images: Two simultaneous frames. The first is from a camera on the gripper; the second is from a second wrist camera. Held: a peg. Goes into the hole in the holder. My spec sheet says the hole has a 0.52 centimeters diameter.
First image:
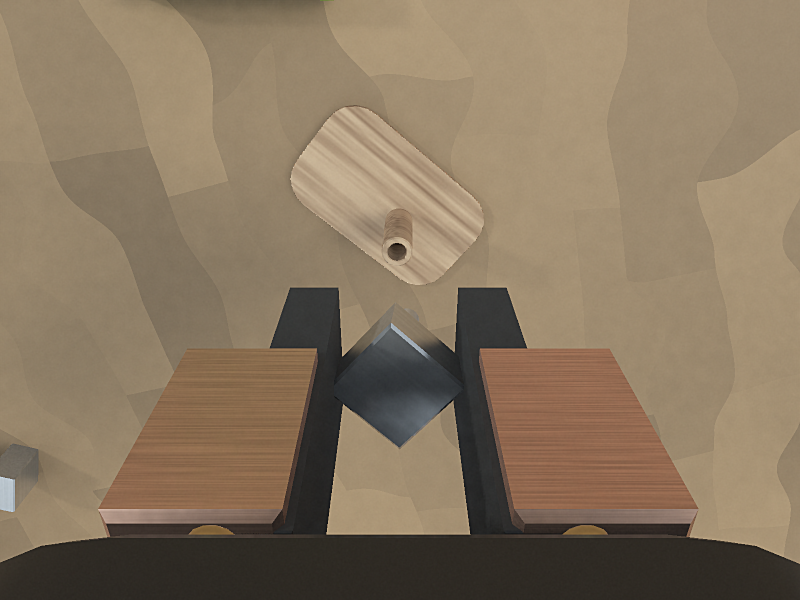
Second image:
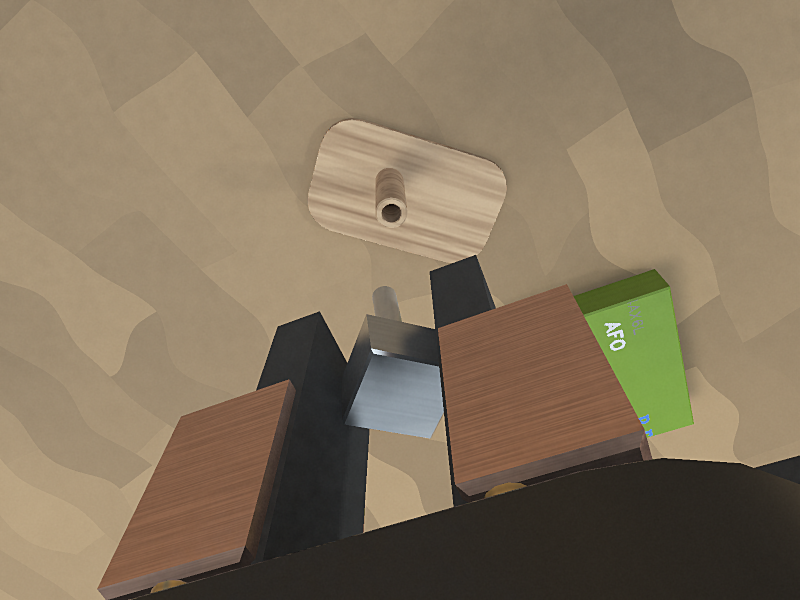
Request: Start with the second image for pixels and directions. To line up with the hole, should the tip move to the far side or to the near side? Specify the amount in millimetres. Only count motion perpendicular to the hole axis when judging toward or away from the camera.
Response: Near side, 1.9 mm

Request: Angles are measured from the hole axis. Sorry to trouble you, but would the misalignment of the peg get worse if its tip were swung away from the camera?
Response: No

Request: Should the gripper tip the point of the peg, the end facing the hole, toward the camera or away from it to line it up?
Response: Away from it

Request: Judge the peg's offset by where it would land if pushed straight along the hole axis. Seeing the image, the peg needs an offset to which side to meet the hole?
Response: The right

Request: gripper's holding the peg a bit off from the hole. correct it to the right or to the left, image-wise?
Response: to the right
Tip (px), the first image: (407, 318)
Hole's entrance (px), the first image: (397, 252)
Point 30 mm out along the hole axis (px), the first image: (394, 300)
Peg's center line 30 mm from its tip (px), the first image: (396, 385)
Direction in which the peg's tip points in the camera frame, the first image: [0.08, -0.36, 0.93]
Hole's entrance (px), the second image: (391, 213)
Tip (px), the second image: (384, 295)
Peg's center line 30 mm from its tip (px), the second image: (402, 391)
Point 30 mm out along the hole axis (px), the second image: (394, 263)
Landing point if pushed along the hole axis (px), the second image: (382, 220)
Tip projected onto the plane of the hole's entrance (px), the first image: (408, 249)
